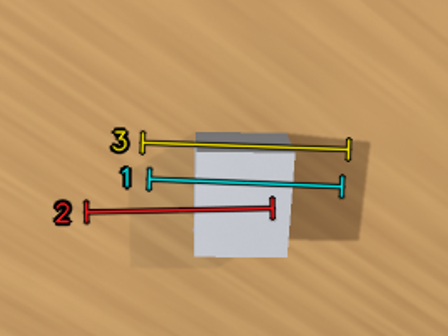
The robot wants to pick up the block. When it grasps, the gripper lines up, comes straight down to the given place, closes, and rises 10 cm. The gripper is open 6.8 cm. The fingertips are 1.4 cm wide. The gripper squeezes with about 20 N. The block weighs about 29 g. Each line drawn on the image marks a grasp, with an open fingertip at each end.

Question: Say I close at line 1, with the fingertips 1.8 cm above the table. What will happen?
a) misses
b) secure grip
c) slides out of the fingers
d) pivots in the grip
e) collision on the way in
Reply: b
